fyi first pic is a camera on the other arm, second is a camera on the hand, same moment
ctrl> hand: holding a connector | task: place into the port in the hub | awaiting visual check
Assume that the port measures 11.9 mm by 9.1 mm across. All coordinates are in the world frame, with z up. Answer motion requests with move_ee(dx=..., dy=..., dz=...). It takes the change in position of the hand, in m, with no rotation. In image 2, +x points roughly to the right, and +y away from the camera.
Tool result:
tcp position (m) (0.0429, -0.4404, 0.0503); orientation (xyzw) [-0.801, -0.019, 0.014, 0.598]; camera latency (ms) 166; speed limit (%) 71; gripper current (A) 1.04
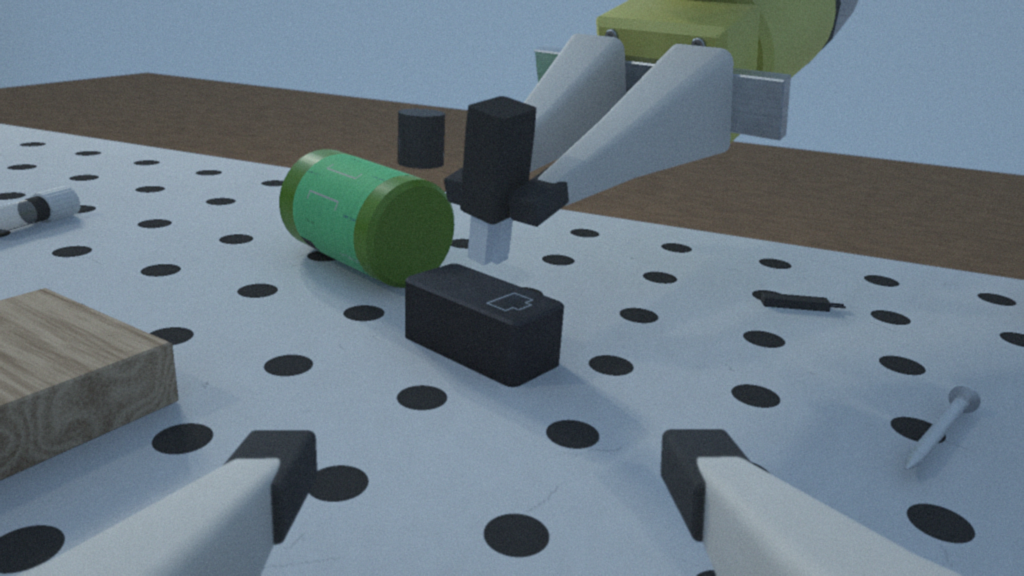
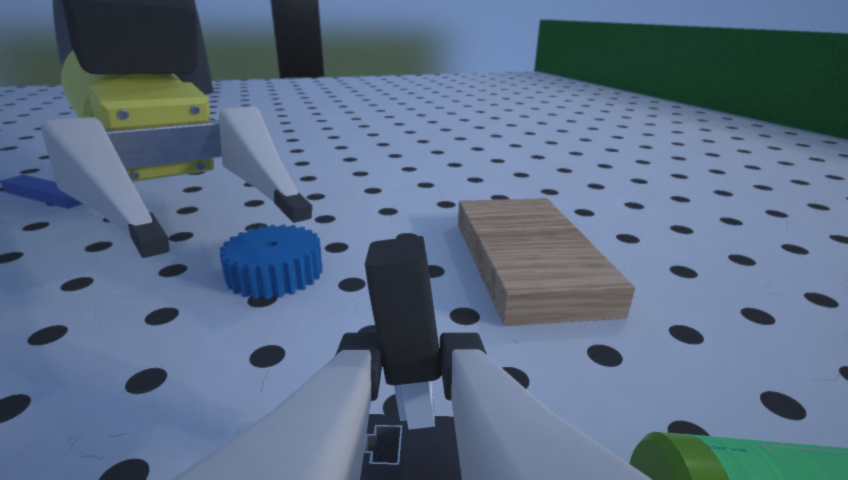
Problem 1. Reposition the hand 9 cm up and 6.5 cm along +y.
move_ee(dx=0.0000, dy=0.0650, dz=0.0900)

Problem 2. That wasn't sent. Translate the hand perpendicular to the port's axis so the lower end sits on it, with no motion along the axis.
move_ee(dx=-0.0094, dy=-0.0001, dz=0.0000)
